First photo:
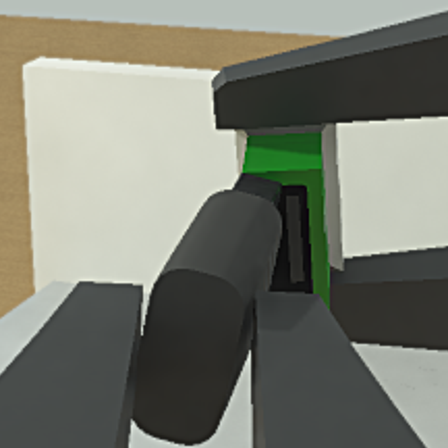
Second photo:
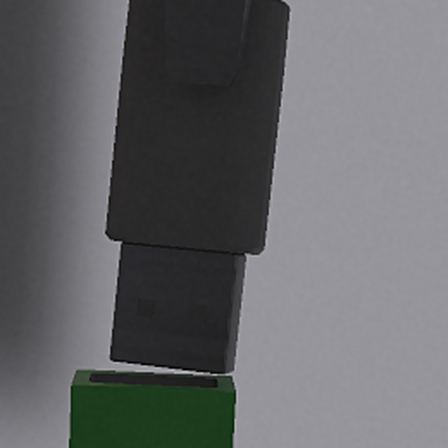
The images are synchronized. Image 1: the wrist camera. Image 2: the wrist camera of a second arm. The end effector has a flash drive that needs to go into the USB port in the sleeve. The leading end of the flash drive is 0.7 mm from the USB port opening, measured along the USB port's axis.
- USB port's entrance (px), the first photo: [286, 242]
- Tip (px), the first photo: [249, 230]
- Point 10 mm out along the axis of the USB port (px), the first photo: [283, 278]
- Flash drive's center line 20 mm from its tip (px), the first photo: [217, 294]
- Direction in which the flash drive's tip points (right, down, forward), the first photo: [0.20, -0.26, 0.94]
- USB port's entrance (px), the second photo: [153, 380]
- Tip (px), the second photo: [171, 367]
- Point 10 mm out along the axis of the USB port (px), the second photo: [158, 278]
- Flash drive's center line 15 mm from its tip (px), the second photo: [187, 217]
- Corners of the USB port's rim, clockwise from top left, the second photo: [91, 372], [217, 378], [219, 388], [88, 382]
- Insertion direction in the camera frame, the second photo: [-0.04, 0.98, 0.20]
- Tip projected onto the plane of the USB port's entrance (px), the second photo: [171, 374]
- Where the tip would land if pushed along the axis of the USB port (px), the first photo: [250, 228]

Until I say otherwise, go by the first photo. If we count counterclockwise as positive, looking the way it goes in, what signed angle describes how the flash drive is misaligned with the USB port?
-16°

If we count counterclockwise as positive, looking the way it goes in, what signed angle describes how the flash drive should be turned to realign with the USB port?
16°

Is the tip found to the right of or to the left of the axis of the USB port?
Left

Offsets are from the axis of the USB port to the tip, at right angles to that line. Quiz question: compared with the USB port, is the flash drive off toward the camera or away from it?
Toward it

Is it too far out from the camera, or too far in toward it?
Too far in toward the camera, 1 mm.

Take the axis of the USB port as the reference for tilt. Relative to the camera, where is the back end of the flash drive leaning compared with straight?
Toward the camera

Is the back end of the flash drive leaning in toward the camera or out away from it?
toward

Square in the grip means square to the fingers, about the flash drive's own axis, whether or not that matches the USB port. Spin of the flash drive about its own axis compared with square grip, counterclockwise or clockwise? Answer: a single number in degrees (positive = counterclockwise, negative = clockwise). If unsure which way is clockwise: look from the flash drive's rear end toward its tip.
-9

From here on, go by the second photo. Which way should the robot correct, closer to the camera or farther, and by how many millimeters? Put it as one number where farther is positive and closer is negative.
-4 mm

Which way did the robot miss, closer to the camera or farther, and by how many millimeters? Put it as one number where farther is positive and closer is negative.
+4 mm
